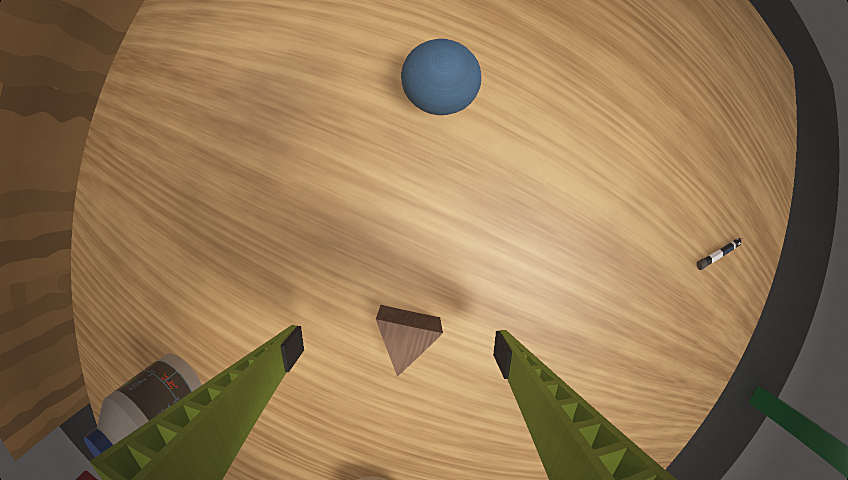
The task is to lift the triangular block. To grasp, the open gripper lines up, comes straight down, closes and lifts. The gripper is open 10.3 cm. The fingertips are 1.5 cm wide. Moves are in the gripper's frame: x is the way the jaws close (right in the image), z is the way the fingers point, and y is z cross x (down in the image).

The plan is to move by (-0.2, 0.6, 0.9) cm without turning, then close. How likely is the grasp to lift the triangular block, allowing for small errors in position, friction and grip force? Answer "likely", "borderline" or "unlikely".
unlikely

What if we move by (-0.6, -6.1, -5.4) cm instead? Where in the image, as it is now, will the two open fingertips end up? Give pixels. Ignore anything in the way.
(221, 241) and (533, 246)
